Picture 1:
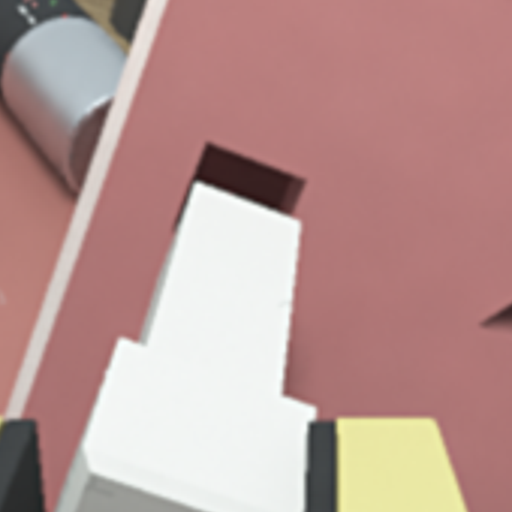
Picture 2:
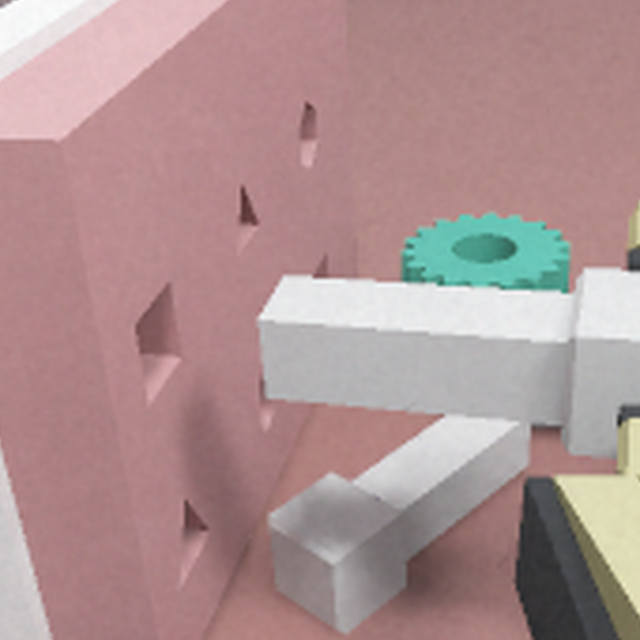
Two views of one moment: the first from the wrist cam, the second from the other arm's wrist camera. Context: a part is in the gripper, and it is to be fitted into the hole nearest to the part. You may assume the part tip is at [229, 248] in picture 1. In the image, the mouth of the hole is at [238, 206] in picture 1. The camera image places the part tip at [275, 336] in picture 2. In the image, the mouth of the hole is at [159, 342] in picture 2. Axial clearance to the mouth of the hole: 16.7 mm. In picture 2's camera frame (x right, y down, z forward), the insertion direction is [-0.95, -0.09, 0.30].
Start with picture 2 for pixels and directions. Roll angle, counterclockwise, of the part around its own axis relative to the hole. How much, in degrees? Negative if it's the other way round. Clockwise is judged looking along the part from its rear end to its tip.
0

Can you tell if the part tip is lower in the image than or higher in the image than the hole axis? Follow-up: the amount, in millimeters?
2.0 mm higher

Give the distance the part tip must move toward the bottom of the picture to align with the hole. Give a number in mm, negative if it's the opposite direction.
2.0

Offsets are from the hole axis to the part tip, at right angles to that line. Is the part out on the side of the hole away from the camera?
No

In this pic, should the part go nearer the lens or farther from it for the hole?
Farther

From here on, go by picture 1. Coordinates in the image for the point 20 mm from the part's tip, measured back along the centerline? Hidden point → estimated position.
[208, 343]

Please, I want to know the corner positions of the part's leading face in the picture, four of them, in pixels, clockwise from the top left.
[195, 182], [300, 222], [260, 312], [159, 274]

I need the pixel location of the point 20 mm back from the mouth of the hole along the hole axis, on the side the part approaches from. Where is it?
[220, 284]

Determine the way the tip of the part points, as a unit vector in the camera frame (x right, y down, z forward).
[0.05, -0.47, 0.88]

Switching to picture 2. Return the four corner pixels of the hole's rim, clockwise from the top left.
[169, 279], [181, 357], [148, 405], [134, 325]

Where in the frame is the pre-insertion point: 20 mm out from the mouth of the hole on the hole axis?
[302, 354]

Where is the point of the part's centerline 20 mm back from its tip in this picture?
[430, 348]

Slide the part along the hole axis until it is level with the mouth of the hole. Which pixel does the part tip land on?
[155, 326]

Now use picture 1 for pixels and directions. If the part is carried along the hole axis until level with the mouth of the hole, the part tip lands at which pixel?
[242, 186]

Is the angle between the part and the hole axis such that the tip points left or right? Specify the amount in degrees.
0 deg

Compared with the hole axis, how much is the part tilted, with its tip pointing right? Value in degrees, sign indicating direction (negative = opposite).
0
